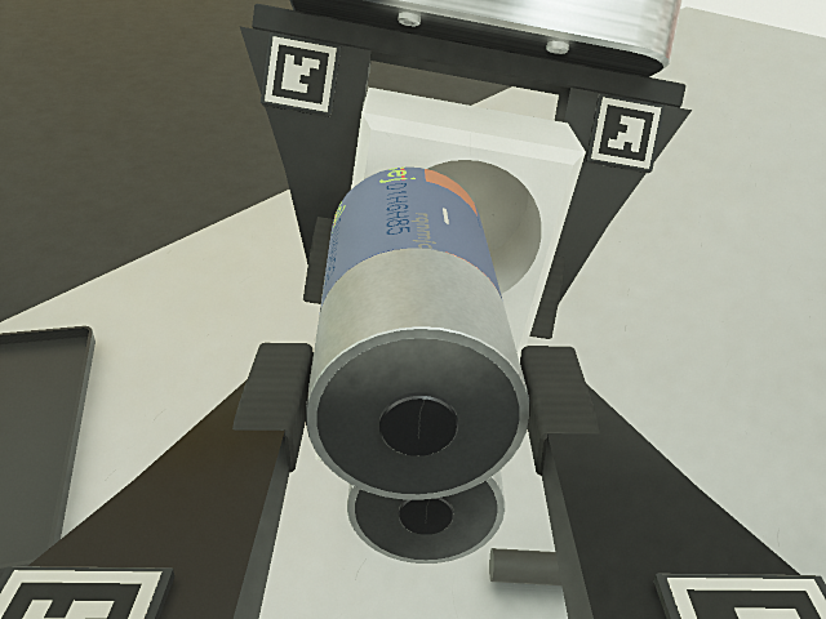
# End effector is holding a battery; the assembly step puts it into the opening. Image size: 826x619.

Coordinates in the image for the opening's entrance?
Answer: (462, 236)

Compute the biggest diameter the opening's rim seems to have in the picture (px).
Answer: 158 px

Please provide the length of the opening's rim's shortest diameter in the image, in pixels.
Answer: 143 px

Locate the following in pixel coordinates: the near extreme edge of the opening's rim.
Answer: (461, 159)

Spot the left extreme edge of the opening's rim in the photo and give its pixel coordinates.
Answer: (383, 239)

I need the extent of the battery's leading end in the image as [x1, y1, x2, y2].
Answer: [331, 166, 481, 302]

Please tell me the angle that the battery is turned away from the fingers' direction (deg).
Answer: 3°

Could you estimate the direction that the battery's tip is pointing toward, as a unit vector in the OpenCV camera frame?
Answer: [-0.04, -0.53, 0.85]

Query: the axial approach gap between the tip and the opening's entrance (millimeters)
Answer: 2.0 mm

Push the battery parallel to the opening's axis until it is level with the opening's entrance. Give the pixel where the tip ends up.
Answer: (407, 234)

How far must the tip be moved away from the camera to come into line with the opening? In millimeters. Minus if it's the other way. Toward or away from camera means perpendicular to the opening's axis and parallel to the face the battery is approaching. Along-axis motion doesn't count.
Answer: 1.0

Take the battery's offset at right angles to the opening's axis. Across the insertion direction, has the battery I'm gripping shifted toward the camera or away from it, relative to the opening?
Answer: It has shifted toward the camera.

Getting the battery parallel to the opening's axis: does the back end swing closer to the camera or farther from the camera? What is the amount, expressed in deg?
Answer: closer, 1°

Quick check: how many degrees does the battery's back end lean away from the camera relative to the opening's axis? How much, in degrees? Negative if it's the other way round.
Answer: 1

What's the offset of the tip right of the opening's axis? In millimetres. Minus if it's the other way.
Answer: -12.2

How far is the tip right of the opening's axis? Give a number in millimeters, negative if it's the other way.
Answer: -12.2

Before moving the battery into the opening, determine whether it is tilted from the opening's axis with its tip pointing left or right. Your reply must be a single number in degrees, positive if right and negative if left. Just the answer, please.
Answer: -3

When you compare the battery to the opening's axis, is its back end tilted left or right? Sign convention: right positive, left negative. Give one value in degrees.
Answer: 3
